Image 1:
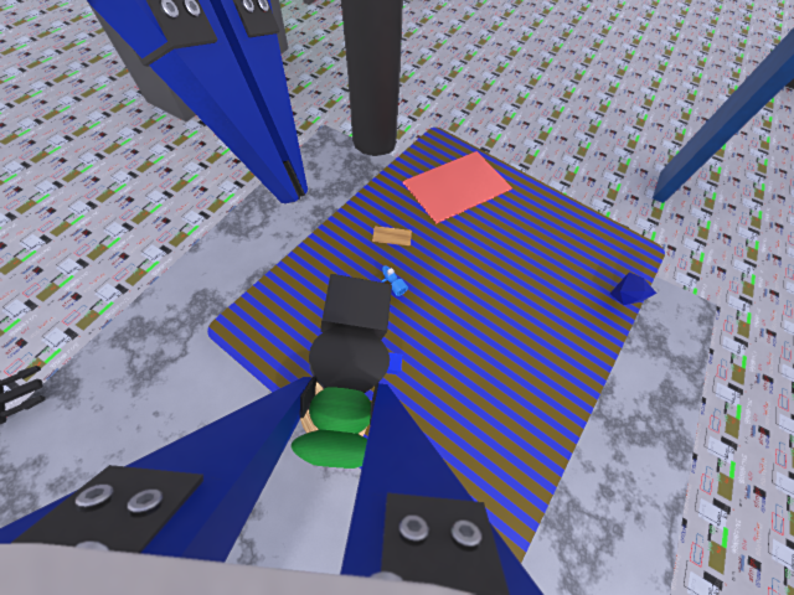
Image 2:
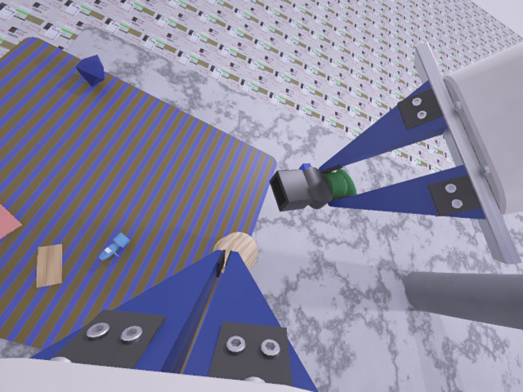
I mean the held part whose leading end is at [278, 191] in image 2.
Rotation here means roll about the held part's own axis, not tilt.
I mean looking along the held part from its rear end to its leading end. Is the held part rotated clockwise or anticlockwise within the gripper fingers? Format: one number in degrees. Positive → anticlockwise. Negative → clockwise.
-12
